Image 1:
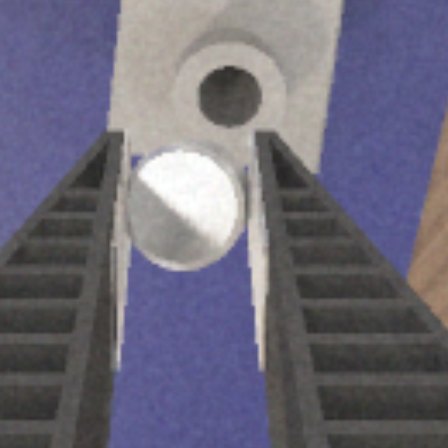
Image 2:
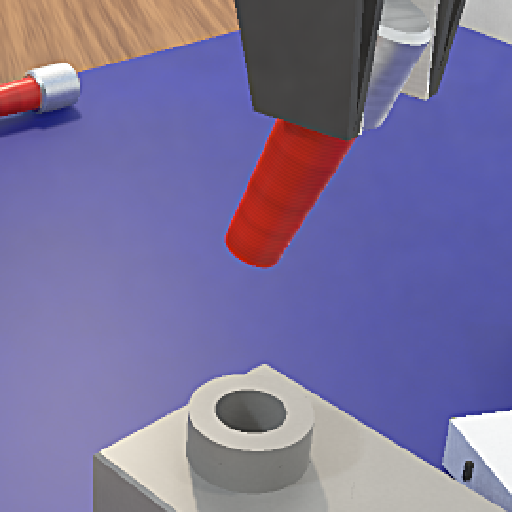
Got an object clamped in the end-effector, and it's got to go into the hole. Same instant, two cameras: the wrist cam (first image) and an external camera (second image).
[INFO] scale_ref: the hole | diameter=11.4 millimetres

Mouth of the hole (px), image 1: (229, 97)
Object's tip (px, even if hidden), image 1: (216, 182)
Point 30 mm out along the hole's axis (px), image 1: (235, 164)
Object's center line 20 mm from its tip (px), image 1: (202, 192)
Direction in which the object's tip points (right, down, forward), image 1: [0.12, 0.10, 0.99]
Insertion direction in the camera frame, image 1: [0.00, -0.24, 0.97]
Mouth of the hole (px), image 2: (250, 410)
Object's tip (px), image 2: (251, 248)
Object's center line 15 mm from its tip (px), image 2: (292, 171)
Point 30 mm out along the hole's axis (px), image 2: (264, 246)
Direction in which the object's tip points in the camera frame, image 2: [-0.36, 0.74, 0.57]
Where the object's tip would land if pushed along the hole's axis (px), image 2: (240, 392)
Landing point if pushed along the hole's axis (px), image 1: (213, 120)

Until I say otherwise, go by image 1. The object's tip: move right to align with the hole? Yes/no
Yes

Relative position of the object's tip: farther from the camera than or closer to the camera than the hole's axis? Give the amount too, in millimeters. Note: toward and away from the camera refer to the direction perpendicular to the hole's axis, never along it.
4.1 mm farther

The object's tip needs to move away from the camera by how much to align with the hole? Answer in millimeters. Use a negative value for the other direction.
-4.1

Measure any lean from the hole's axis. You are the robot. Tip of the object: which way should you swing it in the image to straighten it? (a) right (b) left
b

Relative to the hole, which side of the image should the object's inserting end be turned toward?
Left

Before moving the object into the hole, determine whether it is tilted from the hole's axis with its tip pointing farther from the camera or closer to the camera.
Farther

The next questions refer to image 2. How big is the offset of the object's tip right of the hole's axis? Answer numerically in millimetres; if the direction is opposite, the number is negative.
-1.9
